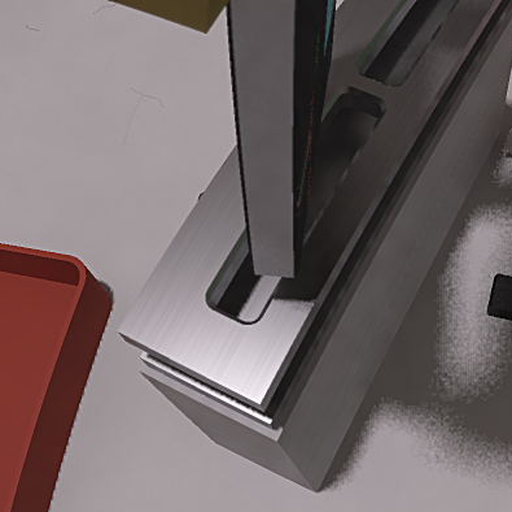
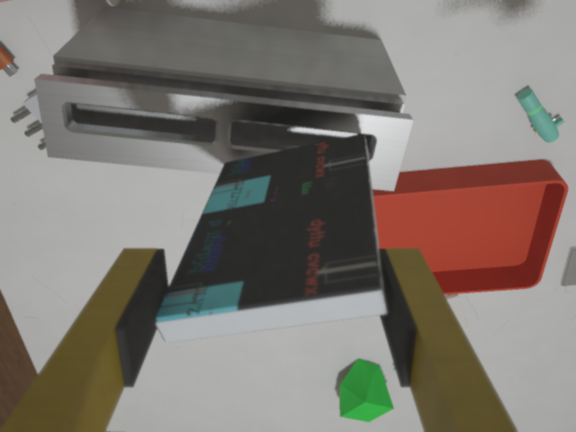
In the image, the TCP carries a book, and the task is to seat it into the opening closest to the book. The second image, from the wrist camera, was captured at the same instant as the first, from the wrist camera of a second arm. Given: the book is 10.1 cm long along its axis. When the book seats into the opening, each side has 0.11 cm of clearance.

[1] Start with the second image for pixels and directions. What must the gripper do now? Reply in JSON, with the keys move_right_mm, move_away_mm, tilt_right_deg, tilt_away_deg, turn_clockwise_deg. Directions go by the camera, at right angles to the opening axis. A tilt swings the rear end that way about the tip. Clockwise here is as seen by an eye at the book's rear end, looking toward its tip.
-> {"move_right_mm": 4.0, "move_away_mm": -2.2, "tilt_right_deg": 6, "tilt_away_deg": 2, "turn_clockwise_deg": 22}
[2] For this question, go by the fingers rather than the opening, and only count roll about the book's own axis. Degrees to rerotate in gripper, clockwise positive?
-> +15°
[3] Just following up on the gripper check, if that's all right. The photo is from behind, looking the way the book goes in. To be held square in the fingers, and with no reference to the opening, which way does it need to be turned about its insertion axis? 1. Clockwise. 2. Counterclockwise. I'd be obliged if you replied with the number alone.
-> 1
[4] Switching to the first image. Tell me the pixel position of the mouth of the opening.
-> (300, 194)
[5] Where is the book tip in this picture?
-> (294, 151)
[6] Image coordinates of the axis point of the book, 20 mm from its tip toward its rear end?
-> (294, 90)
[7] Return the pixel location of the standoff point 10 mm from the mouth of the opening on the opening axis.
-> (297, 171)
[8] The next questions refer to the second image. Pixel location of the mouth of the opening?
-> (302, 141)
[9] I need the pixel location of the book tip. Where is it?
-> (294, 157)
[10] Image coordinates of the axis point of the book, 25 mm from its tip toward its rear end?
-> (289, 184)
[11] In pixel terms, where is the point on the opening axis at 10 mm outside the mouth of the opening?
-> (303, 151)
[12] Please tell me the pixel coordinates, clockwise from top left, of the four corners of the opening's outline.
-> (230, 121), (375, 136), (370, 160), (229, 146)
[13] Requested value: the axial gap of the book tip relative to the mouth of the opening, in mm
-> 11.3
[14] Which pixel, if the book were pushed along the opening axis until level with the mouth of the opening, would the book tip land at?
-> (293, 146)
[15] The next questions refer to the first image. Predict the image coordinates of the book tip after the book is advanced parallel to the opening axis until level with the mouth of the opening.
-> (297, 178)
